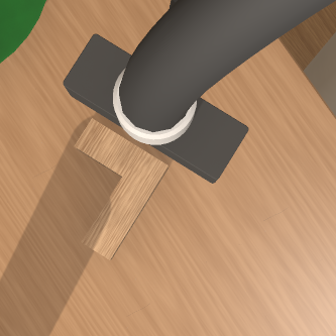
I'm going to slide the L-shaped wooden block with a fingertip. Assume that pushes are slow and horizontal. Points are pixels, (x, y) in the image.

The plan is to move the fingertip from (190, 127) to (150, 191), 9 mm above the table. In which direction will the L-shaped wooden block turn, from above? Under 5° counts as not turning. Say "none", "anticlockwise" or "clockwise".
clockwise
